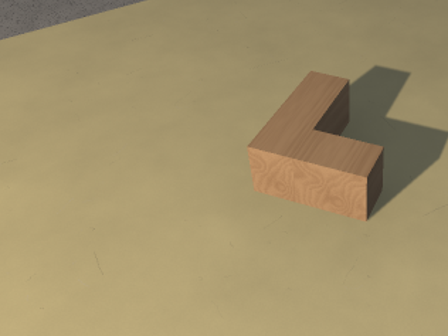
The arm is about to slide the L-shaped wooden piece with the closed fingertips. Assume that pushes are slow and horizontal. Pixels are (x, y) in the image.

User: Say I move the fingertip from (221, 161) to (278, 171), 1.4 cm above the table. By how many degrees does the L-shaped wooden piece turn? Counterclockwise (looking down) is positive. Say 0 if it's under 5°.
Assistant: 27
